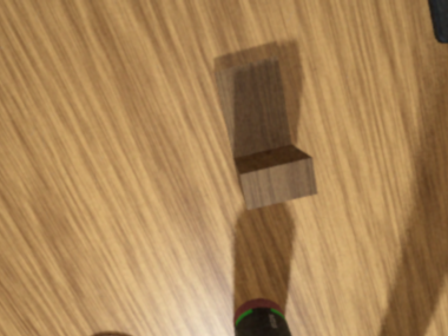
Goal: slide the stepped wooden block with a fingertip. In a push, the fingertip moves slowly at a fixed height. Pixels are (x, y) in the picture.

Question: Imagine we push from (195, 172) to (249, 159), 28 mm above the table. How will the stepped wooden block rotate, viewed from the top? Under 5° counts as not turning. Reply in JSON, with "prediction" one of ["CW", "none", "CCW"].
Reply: {"prediction": "none"}
